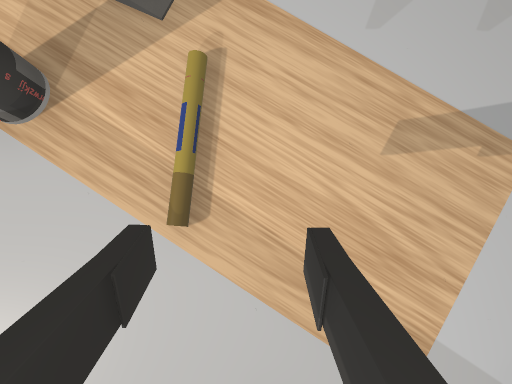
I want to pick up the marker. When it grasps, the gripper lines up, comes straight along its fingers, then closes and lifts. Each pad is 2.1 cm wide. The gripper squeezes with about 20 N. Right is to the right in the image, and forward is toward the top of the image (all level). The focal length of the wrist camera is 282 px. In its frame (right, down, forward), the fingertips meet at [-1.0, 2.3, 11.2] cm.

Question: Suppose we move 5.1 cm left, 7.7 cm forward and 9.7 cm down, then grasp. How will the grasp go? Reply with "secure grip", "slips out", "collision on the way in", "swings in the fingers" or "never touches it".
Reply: secure grip
